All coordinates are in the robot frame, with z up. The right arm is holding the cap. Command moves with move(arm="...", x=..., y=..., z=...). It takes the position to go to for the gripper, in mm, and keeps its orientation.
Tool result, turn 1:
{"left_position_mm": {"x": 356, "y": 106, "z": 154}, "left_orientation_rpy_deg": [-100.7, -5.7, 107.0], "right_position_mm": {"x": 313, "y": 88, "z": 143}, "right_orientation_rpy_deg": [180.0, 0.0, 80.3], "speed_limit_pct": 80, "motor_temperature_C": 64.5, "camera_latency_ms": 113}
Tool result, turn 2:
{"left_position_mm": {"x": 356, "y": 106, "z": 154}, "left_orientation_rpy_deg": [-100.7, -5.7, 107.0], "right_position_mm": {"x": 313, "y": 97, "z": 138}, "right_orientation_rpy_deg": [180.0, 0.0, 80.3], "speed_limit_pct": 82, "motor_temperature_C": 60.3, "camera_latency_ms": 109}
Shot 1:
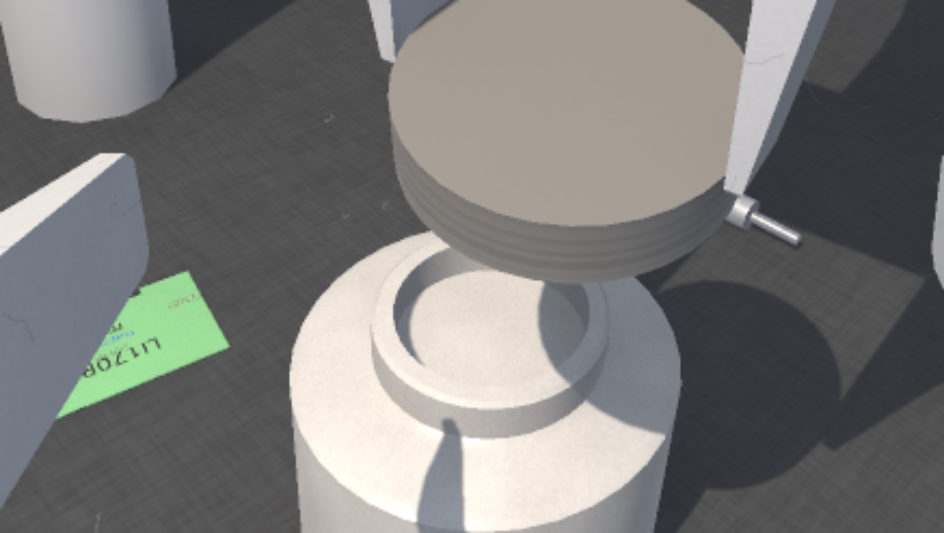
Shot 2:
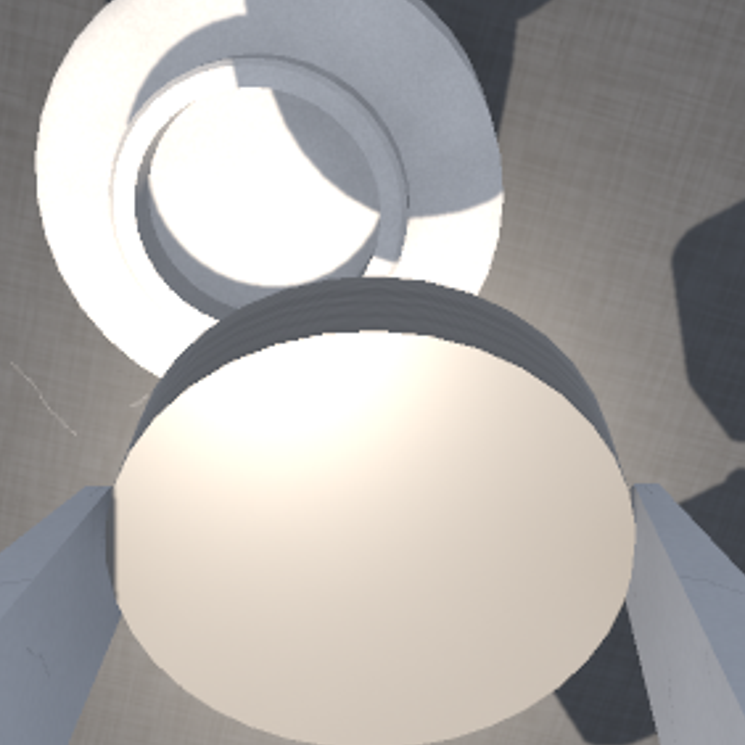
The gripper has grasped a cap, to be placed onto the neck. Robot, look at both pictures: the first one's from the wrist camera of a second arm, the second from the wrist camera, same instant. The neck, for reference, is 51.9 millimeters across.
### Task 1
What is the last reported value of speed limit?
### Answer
82%
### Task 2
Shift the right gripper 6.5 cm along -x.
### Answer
move(arm="right", x=248, y=97, z=138)
